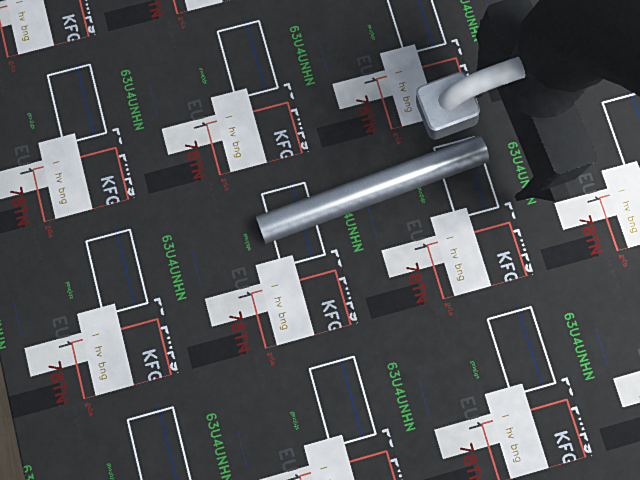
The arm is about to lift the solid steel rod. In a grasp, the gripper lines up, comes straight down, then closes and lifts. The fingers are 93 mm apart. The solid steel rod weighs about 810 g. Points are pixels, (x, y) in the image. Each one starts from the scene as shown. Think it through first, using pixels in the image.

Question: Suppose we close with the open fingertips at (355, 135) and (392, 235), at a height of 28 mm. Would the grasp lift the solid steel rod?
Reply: Way in: clear.
Between the pads: nothing. They close 3 mm short of it.
Answer: No.

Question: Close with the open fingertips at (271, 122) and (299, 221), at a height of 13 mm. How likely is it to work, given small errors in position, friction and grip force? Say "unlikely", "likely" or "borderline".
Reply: Way in: a finger hits the solid steel rod at (296, 220).
Answer: unlikely
